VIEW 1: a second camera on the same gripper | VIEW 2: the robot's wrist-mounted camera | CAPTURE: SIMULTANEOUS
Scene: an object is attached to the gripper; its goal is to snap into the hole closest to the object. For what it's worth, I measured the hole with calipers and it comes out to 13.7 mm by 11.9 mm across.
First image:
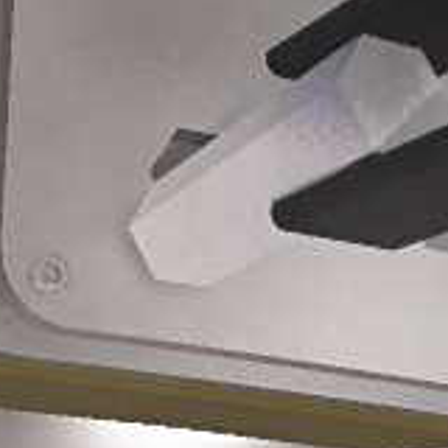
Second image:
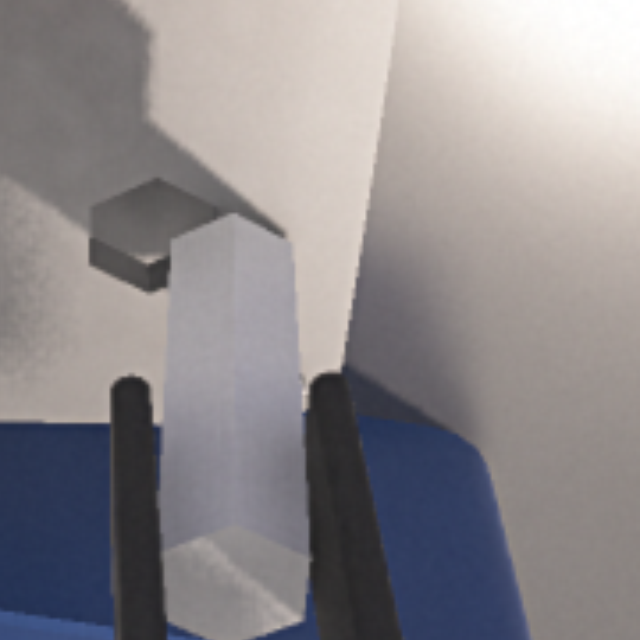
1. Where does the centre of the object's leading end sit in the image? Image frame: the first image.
(179, 235)

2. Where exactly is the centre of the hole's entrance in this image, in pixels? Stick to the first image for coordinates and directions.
(203, 180)

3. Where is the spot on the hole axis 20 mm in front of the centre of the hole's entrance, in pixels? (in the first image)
(283, 129)

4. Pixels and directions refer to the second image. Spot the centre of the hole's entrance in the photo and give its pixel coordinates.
(153, 237)

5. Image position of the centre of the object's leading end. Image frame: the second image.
(230, 271)

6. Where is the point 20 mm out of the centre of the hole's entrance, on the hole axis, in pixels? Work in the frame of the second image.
(163, 381)

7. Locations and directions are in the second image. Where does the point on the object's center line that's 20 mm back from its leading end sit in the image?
(231, 403)

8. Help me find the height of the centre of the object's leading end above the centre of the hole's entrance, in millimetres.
0.8

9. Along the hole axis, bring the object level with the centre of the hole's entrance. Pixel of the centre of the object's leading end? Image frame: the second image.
(230, 265)

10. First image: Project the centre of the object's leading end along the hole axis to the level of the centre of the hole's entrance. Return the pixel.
(176, 237)

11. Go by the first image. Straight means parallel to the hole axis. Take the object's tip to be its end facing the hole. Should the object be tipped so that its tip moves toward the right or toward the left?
Its tip should move toward the right.

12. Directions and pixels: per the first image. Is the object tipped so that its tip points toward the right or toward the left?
Its tip points toward the left.

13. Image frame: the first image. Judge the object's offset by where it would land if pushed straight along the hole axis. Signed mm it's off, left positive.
3.7 mm

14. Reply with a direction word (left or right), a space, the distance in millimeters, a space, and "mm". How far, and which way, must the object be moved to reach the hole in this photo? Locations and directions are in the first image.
right 3.7 mm

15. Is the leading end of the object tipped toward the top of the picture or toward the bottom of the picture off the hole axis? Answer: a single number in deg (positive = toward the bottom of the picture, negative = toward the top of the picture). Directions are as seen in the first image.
+4

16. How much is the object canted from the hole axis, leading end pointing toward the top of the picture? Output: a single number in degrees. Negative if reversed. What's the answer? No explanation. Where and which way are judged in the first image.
-4

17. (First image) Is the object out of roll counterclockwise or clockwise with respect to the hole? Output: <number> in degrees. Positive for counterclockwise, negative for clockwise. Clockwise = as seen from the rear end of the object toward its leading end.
+2

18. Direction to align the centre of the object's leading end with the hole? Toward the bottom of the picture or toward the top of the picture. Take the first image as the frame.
up

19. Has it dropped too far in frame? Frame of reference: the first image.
Yes
